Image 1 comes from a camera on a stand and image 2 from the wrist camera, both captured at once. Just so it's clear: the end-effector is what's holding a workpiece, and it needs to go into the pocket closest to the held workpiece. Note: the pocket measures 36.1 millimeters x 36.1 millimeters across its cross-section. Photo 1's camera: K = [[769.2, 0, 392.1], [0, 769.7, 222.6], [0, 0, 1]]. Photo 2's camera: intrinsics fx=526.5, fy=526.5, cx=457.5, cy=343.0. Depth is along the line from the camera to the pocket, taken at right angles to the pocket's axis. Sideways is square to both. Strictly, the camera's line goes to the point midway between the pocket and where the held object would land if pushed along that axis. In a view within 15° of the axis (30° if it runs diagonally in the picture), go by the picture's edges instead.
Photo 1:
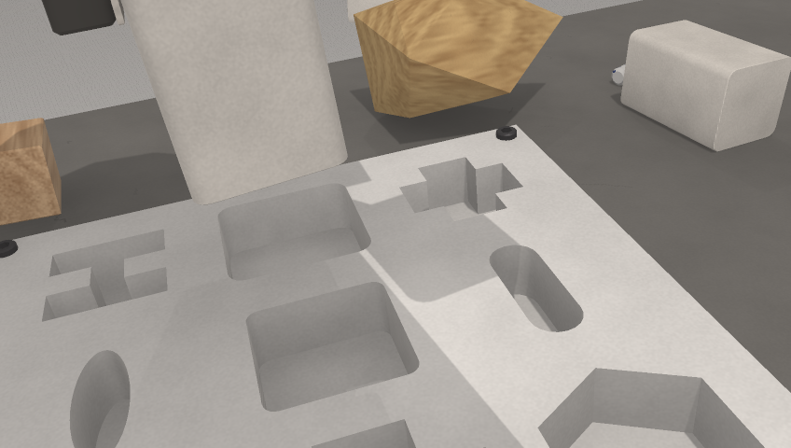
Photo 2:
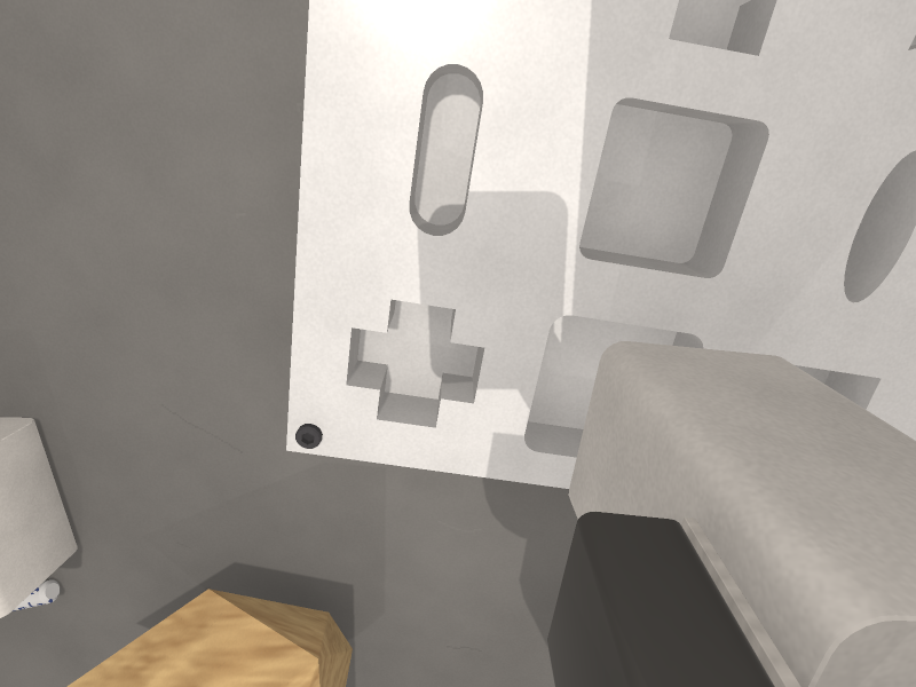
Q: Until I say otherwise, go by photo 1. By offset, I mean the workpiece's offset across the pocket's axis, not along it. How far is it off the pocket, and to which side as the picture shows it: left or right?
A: 3.3 mm to the left
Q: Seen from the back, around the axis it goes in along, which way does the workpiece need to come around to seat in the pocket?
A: Clockwise
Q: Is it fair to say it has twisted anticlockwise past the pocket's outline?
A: Yes
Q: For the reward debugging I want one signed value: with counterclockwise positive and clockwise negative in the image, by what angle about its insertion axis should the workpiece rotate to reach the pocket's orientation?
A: -2.2°
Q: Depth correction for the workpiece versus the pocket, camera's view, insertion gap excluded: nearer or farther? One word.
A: farther
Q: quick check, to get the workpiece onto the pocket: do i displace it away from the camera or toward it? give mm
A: away from the camera, 5.7 mm
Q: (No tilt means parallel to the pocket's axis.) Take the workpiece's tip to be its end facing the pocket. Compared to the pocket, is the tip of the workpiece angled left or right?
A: Right.
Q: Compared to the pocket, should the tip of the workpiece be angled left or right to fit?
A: Left.
